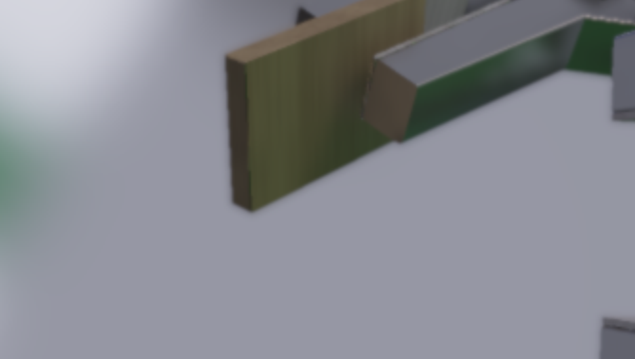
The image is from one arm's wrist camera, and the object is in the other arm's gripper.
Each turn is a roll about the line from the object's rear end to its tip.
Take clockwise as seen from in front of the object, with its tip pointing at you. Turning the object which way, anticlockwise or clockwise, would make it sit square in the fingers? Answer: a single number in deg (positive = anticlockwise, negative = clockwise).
-14

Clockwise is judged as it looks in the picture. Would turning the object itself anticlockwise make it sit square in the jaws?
no

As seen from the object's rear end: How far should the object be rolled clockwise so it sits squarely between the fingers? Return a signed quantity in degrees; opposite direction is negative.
-14

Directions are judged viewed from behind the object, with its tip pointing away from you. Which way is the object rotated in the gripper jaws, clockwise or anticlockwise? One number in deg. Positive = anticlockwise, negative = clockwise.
-14
